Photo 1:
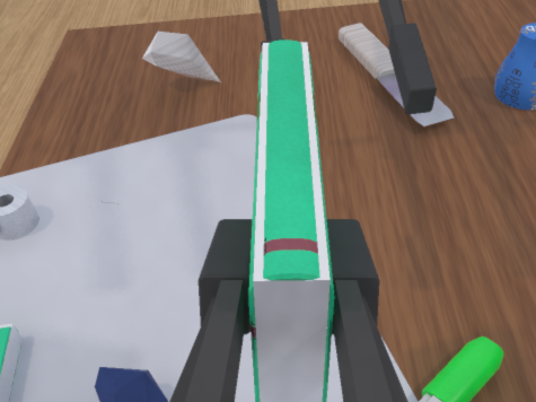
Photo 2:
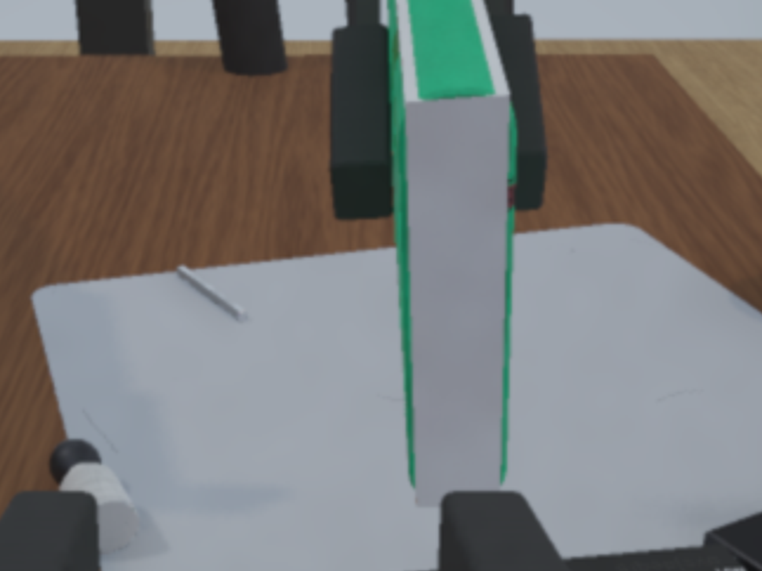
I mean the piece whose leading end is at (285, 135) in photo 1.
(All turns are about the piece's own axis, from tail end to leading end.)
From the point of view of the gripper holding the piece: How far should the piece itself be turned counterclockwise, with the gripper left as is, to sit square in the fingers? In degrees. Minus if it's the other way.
0.0
